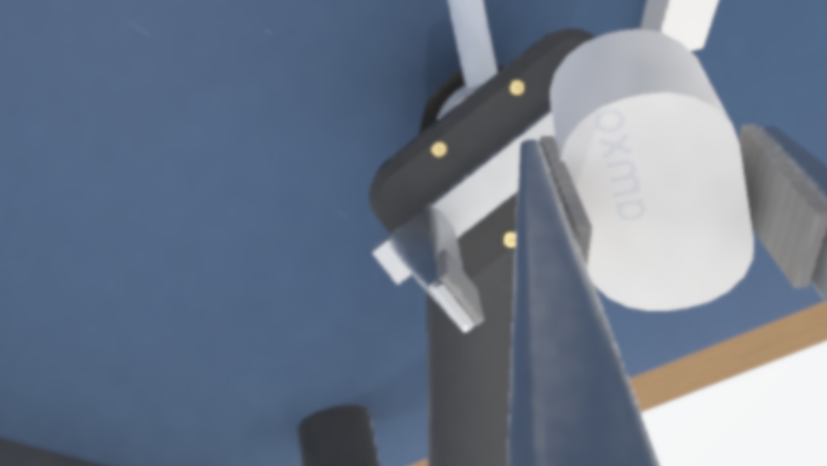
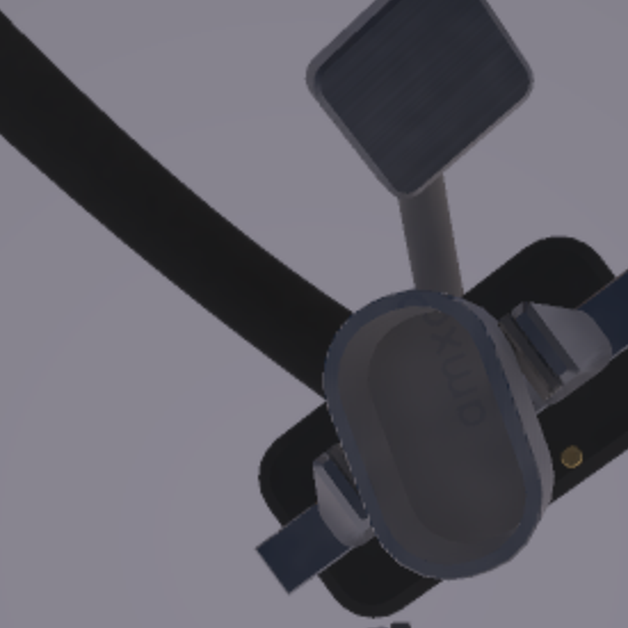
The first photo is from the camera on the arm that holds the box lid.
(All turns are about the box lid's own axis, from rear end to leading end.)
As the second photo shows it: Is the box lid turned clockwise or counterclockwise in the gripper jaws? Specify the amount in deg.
clockwise, 16.8°

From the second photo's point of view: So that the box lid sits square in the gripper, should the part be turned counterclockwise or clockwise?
counterclockwise
